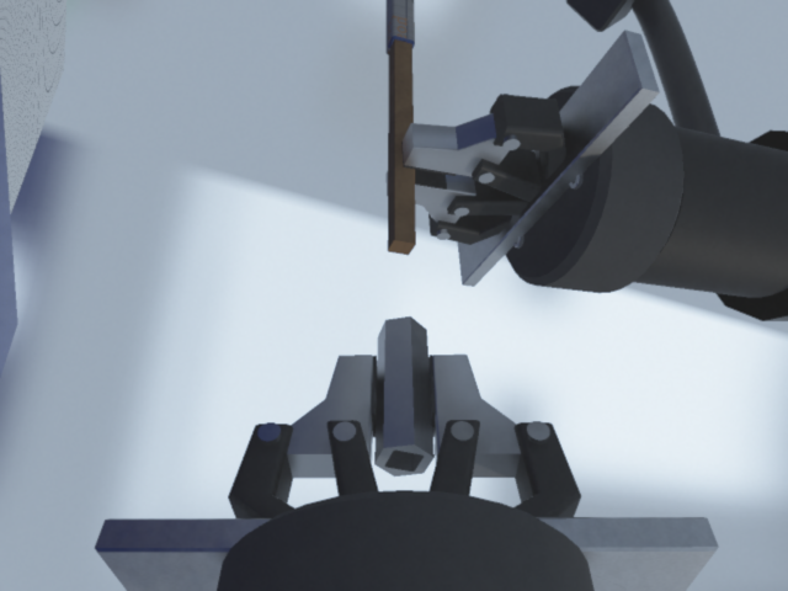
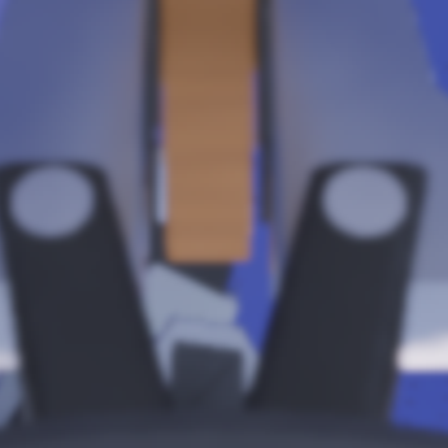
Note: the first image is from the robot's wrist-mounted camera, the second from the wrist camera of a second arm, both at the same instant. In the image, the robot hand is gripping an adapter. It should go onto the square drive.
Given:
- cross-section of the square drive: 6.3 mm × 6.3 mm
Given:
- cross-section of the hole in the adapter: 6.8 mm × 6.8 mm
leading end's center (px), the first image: x=402, y=332
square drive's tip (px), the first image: x=401, y=247
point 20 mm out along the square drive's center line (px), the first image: x=402, y=314
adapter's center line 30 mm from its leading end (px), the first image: x=403, y=431
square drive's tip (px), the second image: x=208, y=224
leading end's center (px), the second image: x=207, y=382
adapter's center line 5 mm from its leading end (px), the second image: x=188, y=402
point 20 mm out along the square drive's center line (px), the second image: x=208, y=352
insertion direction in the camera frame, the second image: [0.00, -0.70, -0.72]
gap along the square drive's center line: 25.1 mm
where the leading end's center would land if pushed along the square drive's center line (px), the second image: x=207, y=224
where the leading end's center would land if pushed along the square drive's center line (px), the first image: x=401, y=247
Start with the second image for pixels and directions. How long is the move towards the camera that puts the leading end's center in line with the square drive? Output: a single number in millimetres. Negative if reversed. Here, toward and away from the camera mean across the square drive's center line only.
0.0
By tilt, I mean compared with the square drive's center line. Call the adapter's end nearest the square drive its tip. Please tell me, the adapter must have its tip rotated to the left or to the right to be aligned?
To the left.
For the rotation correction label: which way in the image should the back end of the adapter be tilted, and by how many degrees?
Right, 19°
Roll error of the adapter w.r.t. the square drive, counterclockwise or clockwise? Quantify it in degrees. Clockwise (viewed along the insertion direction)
0 degrees
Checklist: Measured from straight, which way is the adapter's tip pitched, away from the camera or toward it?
The tip is pitched 7° toward the camera.
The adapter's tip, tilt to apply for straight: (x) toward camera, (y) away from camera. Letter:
y
